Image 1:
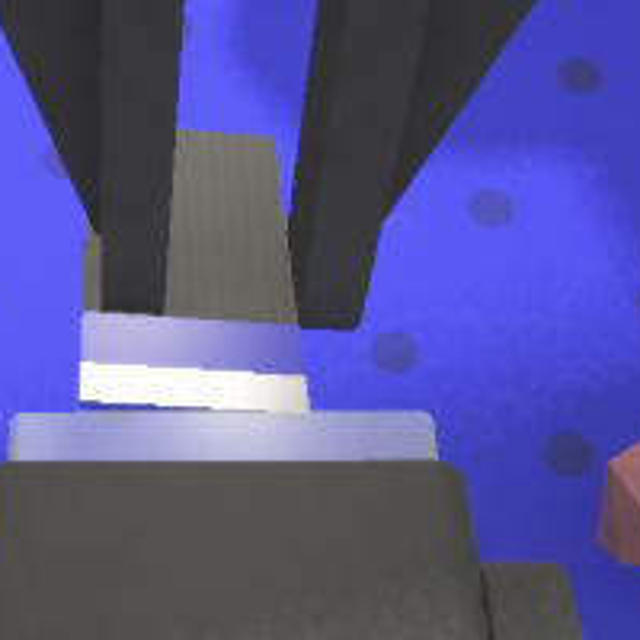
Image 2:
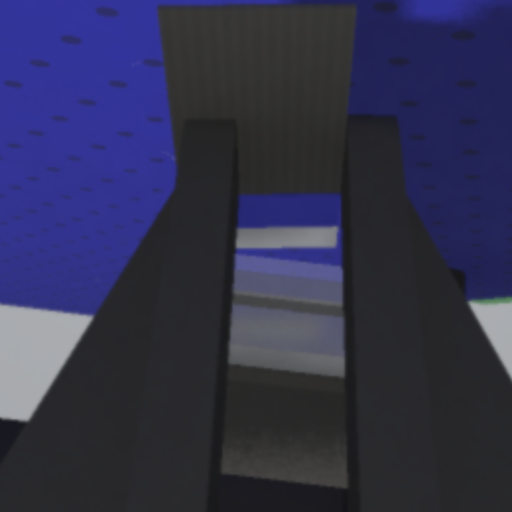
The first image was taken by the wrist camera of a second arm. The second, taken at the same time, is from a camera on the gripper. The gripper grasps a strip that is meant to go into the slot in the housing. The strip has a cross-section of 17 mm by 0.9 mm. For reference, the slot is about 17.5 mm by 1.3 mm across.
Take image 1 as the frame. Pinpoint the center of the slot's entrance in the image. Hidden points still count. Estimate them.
[222, 473]
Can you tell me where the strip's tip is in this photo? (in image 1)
[195, 410]
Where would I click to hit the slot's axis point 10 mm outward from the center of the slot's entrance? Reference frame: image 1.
[222, 376]
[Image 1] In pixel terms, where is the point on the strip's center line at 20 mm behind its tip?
[187, 244]
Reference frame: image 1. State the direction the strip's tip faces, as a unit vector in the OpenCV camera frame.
[0.05, 0.73, -0.68]
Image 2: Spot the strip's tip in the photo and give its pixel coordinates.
[261, 244]
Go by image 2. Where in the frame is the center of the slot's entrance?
[272, 302]
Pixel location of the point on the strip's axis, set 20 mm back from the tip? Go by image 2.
[259, 132]
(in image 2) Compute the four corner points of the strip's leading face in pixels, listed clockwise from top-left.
[186, 242], [335, 240], [335, 246], [185, 249]
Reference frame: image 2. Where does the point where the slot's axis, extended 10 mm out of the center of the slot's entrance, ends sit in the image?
[276, 256]
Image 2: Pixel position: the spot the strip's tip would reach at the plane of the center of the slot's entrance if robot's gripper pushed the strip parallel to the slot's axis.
[258, 284]
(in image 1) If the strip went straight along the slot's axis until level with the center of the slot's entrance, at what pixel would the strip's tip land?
[194, 495]
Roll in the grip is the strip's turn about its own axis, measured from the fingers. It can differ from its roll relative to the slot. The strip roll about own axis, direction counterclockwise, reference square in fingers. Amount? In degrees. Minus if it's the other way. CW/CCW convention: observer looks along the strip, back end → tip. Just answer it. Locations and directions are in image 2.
2.5
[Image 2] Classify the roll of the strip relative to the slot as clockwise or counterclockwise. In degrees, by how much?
7.1° counterclockwise
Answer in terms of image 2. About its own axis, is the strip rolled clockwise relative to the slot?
No
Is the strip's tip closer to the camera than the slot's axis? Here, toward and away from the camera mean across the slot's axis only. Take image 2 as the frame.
No
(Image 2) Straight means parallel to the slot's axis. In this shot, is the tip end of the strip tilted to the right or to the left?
It's tilted to the right.
